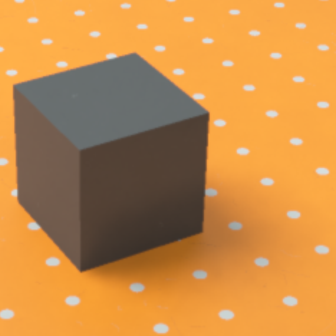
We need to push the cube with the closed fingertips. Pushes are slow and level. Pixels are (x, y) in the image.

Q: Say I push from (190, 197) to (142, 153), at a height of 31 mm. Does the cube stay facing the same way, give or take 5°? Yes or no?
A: No
